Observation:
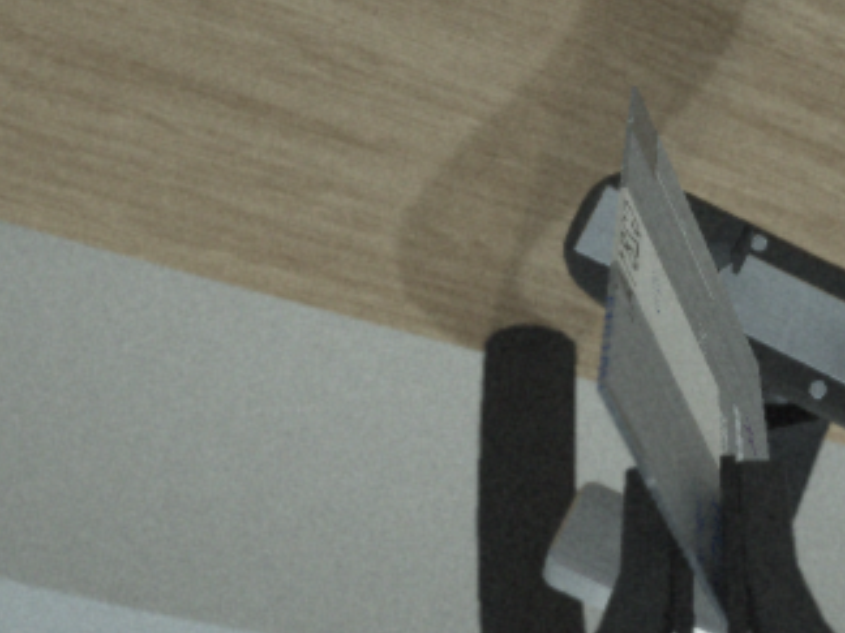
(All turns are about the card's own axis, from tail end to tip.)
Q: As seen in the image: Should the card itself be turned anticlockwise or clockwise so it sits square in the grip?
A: clockwise
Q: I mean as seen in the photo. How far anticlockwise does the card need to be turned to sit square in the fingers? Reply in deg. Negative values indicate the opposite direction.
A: -19.6
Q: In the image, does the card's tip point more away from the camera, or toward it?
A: away
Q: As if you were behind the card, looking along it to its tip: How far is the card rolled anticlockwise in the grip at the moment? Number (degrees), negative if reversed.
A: 19.6
